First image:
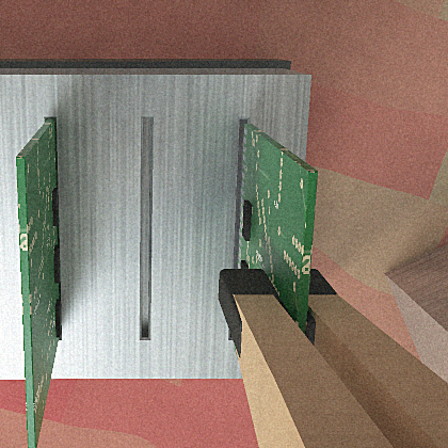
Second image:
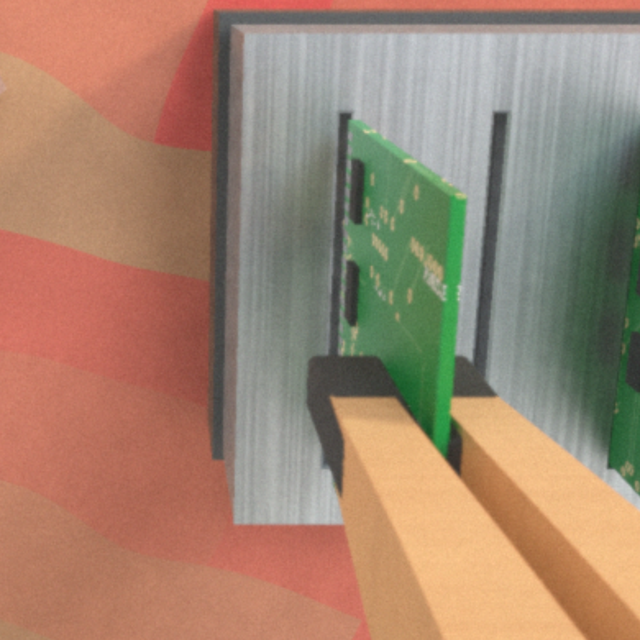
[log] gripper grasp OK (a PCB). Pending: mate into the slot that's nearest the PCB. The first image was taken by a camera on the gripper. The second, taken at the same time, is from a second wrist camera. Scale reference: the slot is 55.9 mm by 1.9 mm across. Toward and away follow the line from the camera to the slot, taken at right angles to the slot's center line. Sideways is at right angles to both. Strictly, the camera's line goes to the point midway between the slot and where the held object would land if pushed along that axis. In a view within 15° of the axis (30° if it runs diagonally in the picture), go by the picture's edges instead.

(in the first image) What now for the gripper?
It's lined up and straight, so slide it straight in.
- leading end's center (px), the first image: (242, 241)
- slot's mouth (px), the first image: (238, 233)
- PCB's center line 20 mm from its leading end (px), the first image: (256, 266)
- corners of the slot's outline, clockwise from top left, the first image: (239, 121), (248, 121), (237, 336), (230, 336)
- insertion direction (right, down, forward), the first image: [0.00, -0.29, 0.96]
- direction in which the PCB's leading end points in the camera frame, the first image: [0.00, -0.29, 0.96]
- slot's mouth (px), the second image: (337, 297)
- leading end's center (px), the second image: (345, 309)
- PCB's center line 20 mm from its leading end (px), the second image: (368, 349)
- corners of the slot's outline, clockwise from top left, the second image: (339, 117), (352, 117), (336, 463), (324, 463)
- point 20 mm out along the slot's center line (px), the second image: (359, 335)
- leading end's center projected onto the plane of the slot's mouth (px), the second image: (338, 297)
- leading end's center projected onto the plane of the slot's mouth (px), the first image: (238, 233)
